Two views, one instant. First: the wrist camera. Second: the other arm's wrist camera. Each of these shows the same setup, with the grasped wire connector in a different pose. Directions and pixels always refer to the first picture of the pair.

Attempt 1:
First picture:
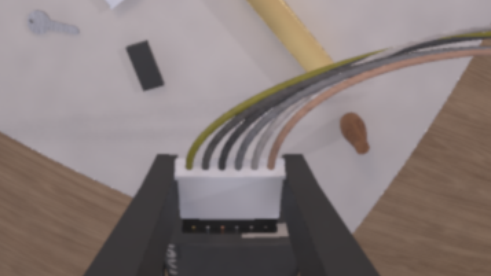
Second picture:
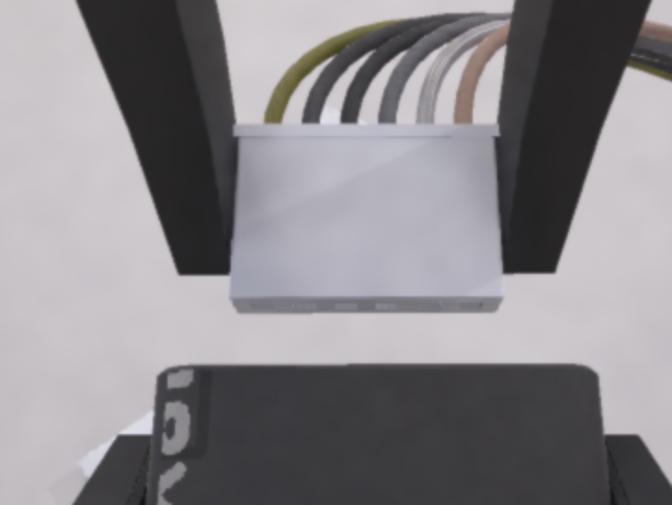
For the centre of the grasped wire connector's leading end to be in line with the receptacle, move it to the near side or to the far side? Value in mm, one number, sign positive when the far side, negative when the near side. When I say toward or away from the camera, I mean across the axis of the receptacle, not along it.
0.0
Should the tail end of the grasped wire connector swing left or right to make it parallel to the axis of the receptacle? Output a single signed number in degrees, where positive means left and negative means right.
0
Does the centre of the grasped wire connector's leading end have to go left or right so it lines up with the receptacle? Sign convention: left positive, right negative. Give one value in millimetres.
0.0
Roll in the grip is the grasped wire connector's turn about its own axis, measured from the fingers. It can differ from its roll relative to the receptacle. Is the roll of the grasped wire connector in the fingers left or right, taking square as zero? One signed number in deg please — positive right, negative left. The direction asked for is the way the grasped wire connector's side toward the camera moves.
0
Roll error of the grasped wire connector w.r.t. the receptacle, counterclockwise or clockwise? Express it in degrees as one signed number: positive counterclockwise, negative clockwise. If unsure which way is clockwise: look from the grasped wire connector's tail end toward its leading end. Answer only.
0
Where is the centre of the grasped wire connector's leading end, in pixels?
(229, 211)
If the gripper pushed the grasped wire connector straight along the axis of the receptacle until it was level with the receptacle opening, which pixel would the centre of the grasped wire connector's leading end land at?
(229, 225)

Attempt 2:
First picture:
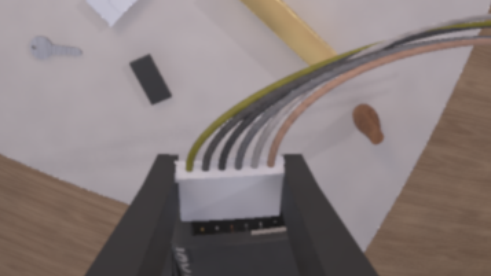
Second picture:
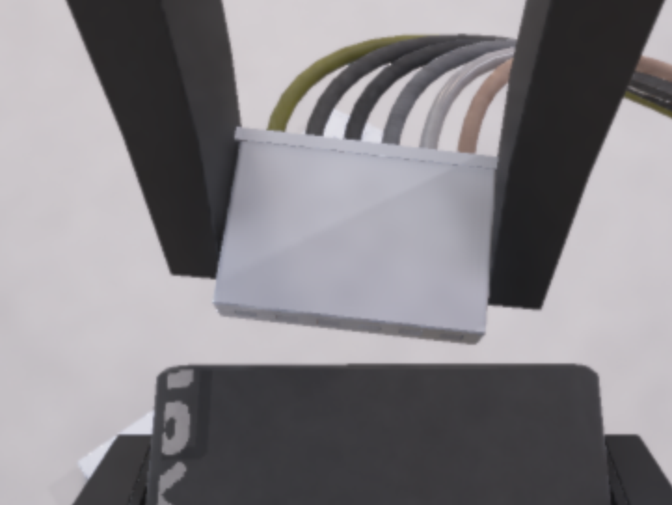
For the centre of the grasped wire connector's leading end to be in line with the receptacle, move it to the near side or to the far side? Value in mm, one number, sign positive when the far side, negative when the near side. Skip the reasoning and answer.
-1.4
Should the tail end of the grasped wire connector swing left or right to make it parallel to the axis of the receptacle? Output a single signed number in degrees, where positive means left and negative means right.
6
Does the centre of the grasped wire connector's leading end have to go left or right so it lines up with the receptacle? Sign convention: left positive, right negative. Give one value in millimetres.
-2.6
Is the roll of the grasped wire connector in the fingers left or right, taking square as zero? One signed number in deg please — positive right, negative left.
4
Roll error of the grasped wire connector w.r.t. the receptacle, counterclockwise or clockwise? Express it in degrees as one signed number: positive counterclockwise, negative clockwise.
2
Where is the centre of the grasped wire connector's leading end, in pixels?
(229, 211)
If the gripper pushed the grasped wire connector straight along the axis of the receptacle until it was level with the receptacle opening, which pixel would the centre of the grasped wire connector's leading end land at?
(231, 222)

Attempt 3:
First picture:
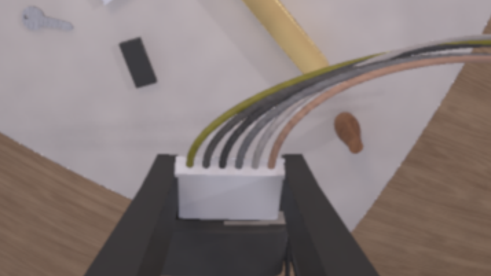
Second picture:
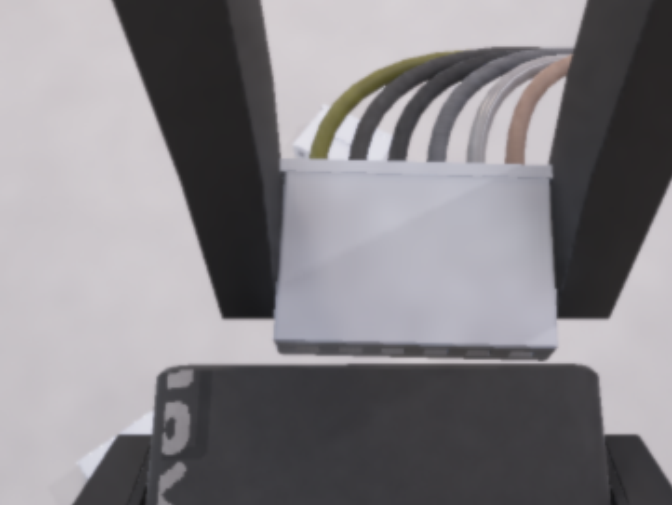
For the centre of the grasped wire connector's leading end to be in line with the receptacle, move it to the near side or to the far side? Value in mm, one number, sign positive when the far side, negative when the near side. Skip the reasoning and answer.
2.3
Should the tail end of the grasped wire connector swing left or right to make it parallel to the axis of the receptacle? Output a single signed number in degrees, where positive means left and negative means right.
2
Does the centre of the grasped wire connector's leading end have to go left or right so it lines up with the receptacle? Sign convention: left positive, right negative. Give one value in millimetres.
6.6
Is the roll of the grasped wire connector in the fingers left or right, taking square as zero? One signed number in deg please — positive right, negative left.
0
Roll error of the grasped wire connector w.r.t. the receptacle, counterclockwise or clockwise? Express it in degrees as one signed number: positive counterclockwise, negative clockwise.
1
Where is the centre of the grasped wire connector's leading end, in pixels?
(228, 211)
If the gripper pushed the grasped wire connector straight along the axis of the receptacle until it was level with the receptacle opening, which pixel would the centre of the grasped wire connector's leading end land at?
(228, 216)

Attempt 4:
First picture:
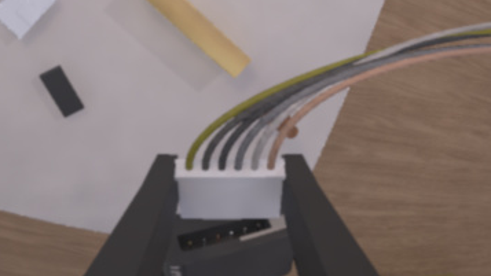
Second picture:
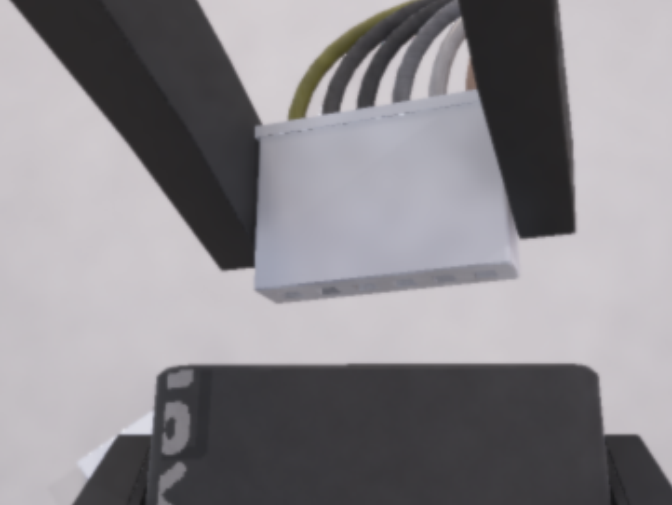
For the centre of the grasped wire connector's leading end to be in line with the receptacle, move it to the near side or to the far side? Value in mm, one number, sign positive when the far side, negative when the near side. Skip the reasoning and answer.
-1.5
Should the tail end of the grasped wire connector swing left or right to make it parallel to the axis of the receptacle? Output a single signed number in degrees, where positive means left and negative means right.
0
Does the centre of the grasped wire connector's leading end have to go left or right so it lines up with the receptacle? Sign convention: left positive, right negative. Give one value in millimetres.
2.3
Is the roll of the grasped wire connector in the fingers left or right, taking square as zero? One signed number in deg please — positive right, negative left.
0
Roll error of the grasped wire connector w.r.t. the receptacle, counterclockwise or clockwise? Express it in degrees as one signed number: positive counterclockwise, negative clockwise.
-19
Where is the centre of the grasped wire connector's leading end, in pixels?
(230, 210)
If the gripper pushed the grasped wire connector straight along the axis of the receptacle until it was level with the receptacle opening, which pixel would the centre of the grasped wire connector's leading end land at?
(230, 229)
